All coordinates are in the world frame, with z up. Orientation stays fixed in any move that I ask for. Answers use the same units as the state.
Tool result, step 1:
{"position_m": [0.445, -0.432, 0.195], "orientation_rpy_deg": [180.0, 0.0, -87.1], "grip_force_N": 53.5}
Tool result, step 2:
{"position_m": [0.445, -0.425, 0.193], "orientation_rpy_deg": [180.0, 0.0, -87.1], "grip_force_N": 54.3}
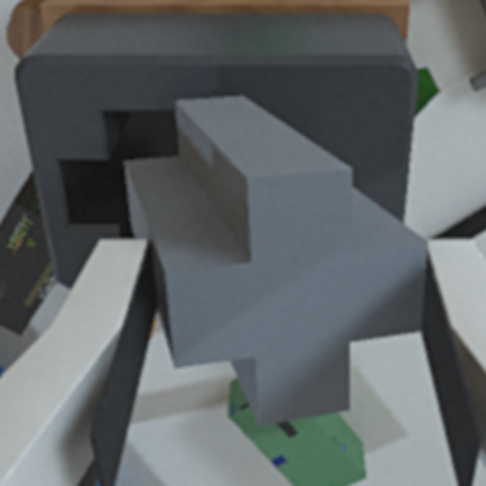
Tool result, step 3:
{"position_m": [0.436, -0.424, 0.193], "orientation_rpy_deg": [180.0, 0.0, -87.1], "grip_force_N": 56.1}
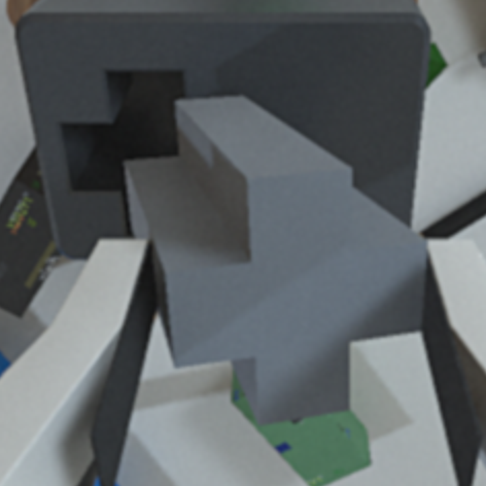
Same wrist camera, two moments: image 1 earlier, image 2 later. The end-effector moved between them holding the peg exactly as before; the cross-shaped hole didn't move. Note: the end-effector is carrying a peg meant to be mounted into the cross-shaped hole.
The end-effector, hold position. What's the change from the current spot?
[0.000, 0.000, 0.000]
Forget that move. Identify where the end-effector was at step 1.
[0.445, -0.432, 0.195]
